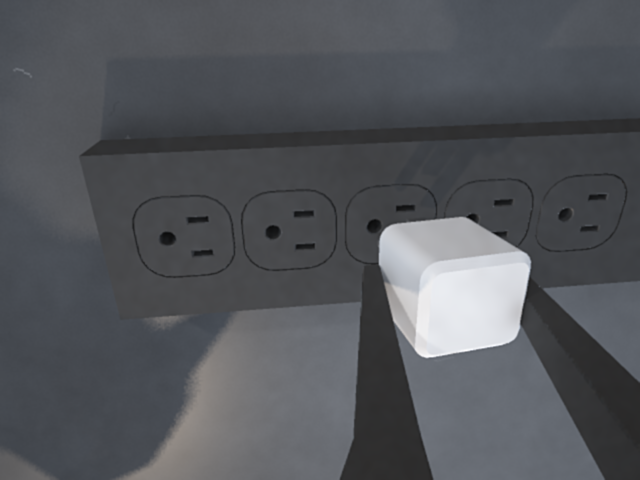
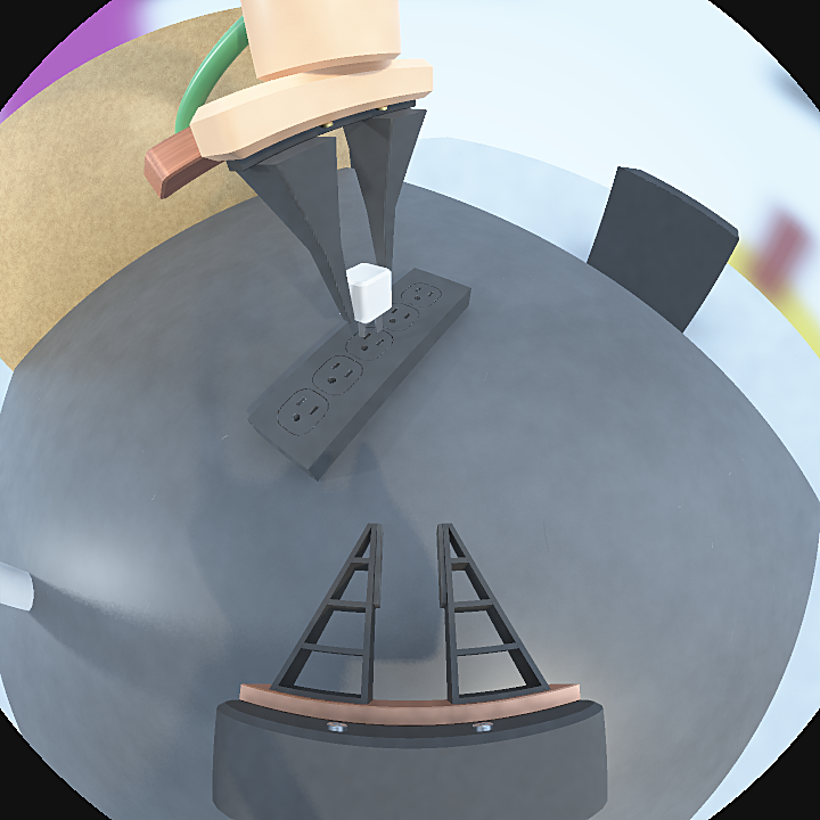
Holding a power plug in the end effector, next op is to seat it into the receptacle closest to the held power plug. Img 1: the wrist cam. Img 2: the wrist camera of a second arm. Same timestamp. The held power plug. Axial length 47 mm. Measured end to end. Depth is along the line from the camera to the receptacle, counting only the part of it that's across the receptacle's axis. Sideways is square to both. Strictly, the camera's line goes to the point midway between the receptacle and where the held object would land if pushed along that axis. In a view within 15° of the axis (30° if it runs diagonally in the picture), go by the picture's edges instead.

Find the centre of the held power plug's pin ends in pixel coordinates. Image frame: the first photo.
[399, 239]

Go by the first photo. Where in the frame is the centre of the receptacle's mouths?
[390, 225]

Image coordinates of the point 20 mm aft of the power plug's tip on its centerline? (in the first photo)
[426, 263]

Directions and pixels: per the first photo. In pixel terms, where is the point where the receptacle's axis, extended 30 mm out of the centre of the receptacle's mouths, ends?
[415, 266]

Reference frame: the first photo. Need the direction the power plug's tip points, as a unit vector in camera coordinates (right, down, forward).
[-0.24, -0.36, 0.90]

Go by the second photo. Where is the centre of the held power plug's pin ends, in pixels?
[367, 331]

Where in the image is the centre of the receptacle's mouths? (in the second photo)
[369, 342]

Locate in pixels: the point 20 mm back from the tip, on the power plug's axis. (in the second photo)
[365, 307]

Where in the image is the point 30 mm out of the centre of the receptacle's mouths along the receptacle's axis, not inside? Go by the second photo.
[364, 311]

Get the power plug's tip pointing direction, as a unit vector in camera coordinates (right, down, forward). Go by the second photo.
[-0.01, 0.66, 0.75]

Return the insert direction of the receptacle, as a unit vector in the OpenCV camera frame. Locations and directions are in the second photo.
[0.01, 0.54, 0.84]

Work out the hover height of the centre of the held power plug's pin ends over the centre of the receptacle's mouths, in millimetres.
11.1 mm

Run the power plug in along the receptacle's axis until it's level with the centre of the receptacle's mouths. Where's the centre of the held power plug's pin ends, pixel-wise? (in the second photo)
[369, 342]

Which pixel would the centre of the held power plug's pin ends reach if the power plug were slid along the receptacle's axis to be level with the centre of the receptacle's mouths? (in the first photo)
[391, 225]

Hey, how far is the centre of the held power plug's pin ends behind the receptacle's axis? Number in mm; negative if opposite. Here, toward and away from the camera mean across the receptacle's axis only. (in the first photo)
0.1

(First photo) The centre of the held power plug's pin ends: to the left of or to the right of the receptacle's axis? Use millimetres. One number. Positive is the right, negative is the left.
0.2

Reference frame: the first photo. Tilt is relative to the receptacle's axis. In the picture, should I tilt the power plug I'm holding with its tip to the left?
No

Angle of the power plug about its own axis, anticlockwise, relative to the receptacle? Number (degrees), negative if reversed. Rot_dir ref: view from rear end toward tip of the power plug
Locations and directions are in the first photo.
-1

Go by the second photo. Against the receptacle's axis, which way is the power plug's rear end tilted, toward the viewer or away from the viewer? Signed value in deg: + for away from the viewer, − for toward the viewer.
8

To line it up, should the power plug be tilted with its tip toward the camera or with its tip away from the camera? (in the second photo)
Tilt it 8° with its tip away from the camera.

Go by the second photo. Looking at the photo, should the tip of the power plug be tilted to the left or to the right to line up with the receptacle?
To the right.

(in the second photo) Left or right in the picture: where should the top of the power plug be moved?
Left
